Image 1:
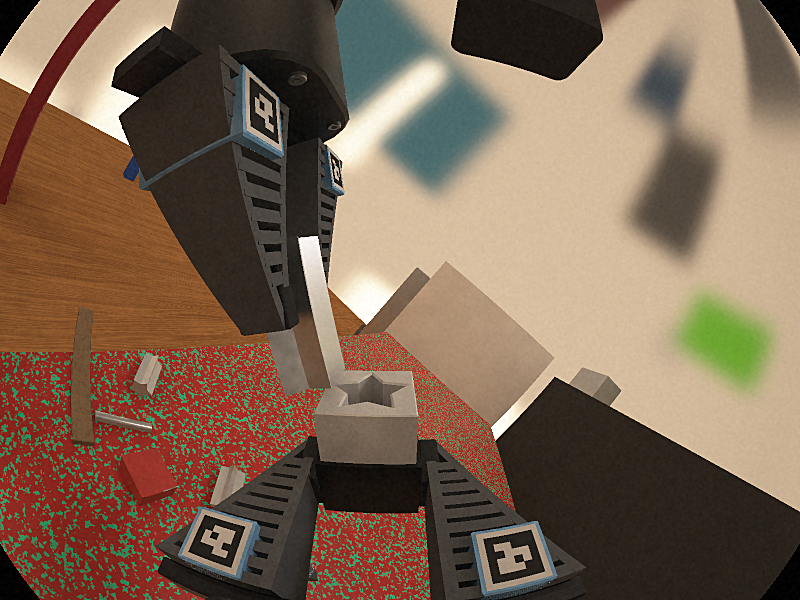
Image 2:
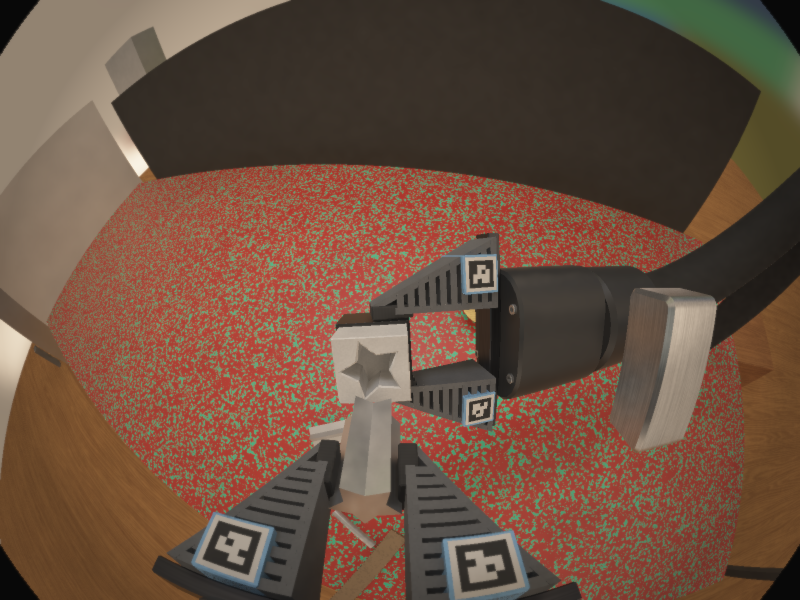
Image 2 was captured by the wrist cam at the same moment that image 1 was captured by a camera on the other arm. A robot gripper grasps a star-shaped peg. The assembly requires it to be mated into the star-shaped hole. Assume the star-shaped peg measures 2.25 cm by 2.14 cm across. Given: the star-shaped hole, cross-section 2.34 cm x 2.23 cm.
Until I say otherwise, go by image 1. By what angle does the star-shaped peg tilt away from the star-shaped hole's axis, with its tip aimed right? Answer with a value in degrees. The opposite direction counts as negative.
9.8
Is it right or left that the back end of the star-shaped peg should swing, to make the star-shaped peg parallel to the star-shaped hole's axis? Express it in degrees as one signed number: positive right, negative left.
9.8
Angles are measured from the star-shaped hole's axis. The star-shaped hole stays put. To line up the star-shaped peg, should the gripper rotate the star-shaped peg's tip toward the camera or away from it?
Rotate the tip 2.4° away from the camera.
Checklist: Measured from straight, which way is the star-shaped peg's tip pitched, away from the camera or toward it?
The tip is pitched 2.4° toward the camera.
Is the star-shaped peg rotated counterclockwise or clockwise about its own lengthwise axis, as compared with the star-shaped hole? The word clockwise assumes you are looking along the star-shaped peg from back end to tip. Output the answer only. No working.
counterclockwise
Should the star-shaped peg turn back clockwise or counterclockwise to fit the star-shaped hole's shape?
clockwise
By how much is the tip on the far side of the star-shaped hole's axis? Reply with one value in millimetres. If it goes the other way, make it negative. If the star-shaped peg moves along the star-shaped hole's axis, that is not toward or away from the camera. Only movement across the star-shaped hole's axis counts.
4.8
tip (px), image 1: (311, 379)
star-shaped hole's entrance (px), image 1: (369, 389)
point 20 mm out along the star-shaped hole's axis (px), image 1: (367, 327)
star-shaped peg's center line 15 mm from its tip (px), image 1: (299, 335)
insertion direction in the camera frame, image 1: [-0.01, 0.98, 0.18]
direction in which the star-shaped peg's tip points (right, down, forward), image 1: [0.17, 0.97, 0.17]
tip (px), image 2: (372, 415)
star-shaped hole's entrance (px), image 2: (371, 371)
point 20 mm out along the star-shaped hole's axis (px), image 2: (366, 395)
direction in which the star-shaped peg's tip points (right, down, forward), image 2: [-0.01, -0.33, 0.95]
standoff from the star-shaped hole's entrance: 2.2 mm
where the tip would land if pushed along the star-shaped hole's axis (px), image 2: (373, 412)
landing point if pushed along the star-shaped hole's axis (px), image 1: (312, 385)
